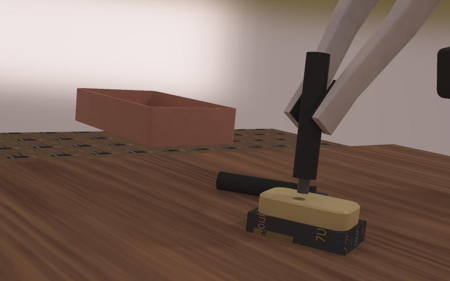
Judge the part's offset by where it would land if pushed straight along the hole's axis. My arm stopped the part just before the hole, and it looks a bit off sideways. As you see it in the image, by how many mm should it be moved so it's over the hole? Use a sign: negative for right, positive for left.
+1.6 mm

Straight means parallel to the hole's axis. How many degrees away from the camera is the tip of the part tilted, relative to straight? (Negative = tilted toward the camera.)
-7.6°

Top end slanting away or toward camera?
away

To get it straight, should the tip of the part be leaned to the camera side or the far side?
Lean it 7.6° to the far side.
